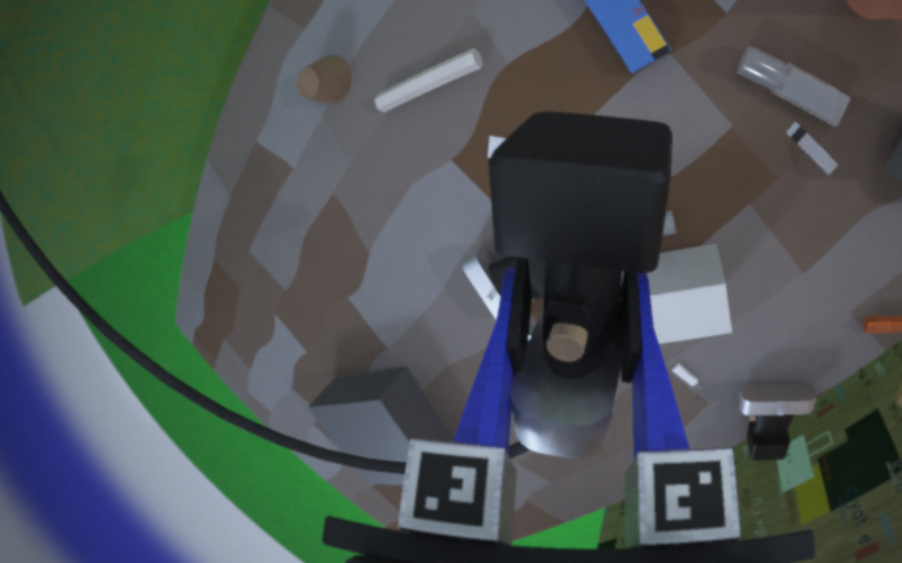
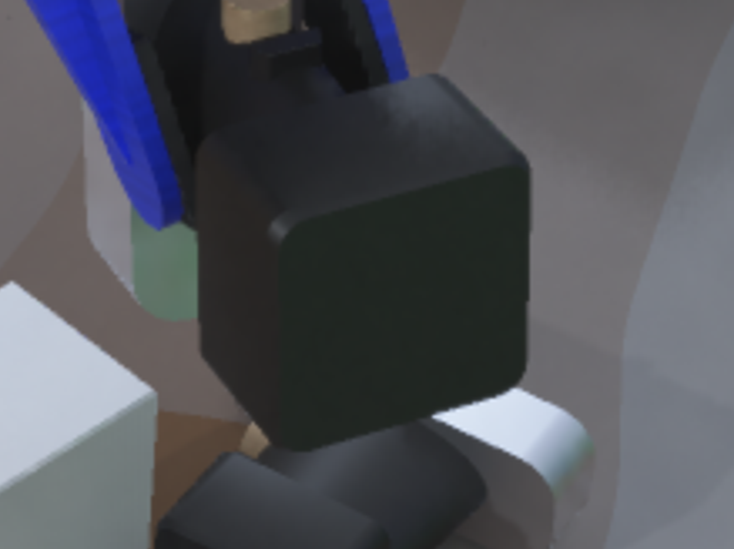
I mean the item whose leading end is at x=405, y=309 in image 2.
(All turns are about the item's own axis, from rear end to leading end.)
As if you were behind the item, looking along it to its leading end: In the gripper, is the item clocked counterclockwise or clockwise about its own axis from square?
Counterclockwise
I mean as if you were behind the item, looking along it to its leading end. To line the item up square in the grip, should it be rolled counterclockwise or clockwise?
Clockwise
